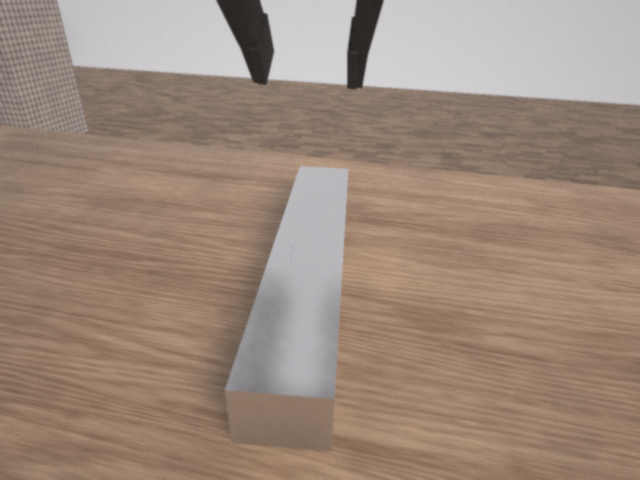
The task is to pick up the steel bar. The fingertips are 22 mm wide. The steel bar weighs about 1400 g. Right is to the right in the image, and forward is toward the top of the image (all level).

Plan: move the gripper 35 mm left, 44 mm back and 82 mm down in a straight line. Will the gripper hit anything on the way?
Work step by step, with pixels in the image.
Path of the gripper's tip: (309, 69) to (240, 243)
Height above the table: 97 mm to 15 mm
After 79 mm, a finger hits the steel bar at (291, 230).
Answer: Yes
